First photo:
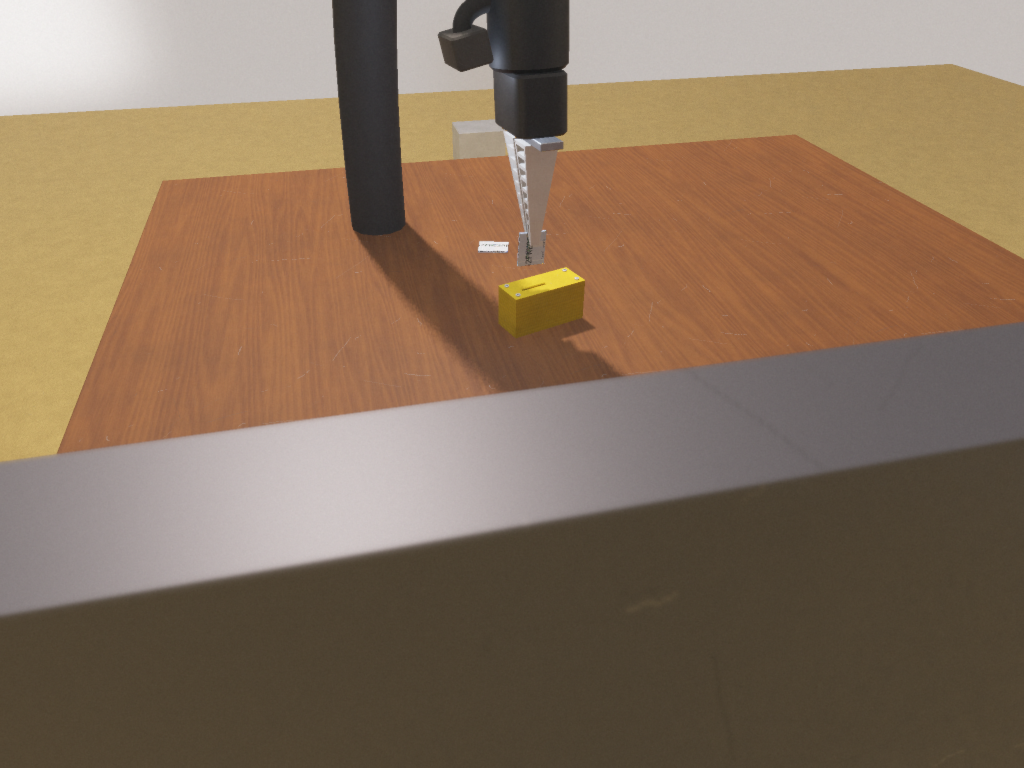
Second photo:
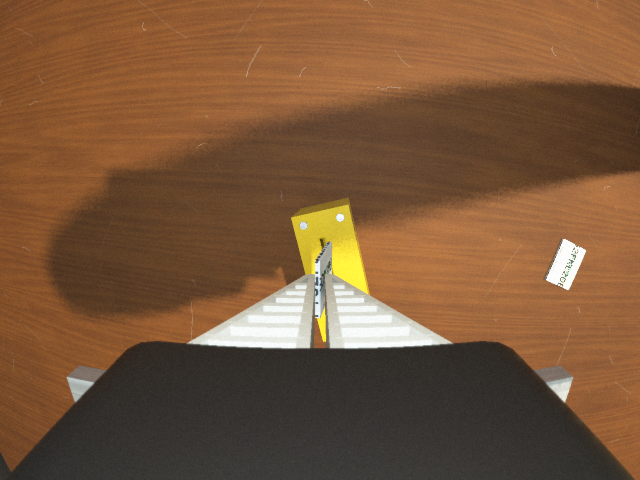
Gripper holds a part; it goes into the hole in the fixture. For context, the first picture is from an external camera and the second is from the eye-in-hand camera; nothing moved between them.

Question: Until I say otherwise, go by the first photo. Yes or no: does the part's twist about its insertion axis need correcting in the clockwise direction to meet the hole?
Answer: No

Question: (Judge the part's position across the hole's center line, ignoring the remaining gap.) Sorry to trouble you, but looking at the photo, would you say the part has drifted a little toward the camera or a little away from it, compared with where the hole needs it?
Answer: away

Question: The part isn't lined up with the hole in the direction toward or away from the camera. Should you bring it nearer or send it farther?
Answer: Nearer

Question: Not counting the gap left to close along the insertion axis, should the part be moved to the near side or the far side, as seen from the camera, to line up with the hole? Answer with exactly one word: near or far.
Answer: near

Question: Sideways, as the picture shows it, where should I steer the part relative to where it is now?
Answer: Further right

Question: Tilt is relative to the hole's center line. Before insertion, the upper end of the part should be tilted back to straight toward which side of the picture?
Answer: Left

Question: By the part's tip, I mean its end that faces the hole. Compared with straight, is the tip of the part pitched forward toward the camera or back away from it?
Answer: The tip is pitched back away from the camera.

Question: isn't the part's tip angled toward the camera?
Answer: no
